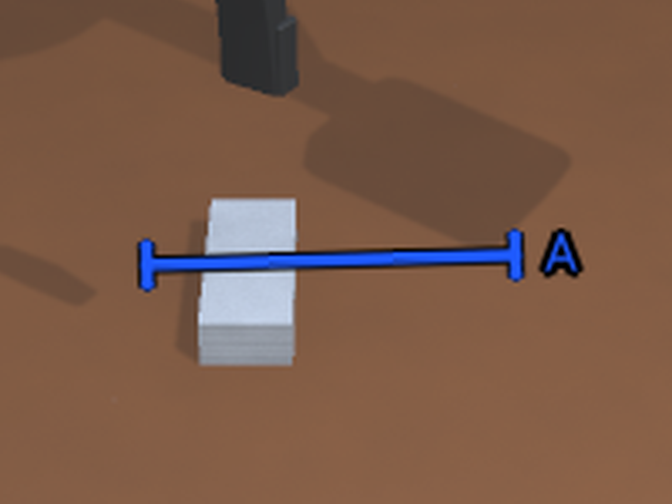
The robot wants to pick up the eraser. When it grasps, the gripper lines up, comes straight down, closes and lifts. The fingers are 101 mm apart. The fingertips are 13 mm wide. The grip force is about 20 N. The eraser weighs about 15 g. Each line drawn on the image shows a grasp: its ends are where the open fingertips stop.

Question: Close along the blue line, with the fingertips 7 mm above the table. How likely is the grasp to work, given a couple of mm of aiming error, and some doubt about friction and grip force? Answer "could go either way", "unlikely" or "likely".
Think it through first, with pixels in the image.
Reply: Open fingertips: (146, 265) and (515, 255)
Way in: clear.
The fingers overlap it by 6 mm from their tips.
Width at the pads: 23 mm
Once gripped, the pads press on it head-on.
Weight: about 15 g
Center of mass: (250, 278), 7 mm horizontally from the middle of where it's gripped
The pads can hold that.
Answer: likely
